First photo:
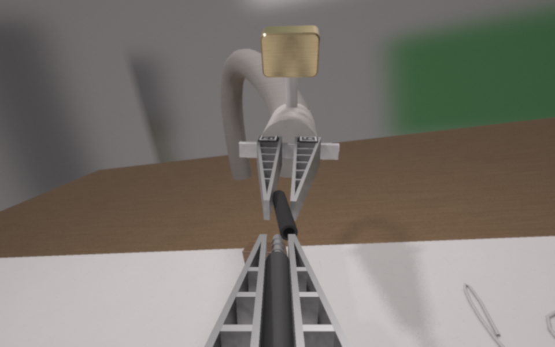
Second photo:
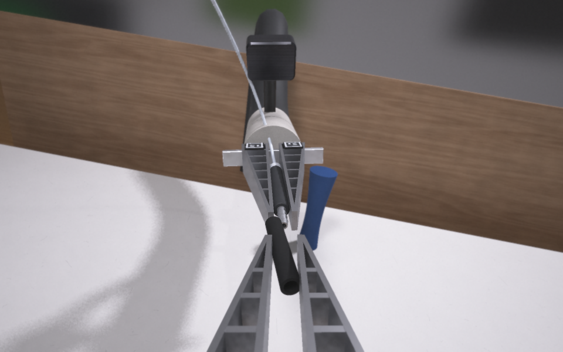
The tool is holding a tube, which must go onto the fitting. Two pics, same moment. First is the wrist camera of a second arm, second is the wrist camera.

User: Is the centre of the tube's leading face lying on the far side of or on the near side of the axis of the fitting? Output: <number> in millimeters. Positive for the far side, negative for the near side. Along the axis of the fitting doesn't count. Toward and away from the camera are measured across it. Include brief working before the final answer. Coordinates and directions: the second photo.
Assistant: The second photo: leading end at [273, 223], fitting at [283, 225]
The first photo: leading end at [289, 233], fitting at [277, 238]
Let g be the gap along the axis, d the offset away from the second photo's camera, and s the offset to the right in the second photo
s ≈ -5.7 mm
In the second photo it looks -2.3 mm out along the axis: 0.52 g + 0.85 d + 0.03 s = -2.3
In the first photo it looks 2.6 mm out along the axis: 0.53 g - 0.84 d + 0.08 s = 2.6
Solving: g = 0.9 mm, d = -3.1 mm
Answer: -3.1
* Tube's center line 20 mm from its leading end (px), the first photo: [284, 215]
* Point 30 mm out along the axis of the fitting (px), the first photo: [277, 211]
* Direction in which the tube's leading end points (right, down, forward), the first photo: [0.11, 0.31, -0.95]
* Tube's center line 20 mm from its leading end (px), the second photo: [279, 244]
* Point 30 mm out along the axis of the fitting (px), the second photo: [288, 258]
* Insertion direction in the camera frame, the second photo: [-0.07, -0.37, 0.93]
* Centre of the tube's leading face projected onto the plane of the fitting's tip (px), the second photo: [273, 222]
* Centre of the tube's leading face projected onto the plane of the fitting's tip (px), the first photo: [289, 233]
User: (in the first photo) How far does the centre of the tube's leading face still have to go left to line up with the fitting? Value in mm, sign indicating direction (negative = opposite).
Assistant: +6.0
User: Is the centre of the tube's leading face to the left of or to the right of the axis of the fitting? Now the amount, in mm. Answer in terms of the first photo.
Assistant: Right, 6.0 mm
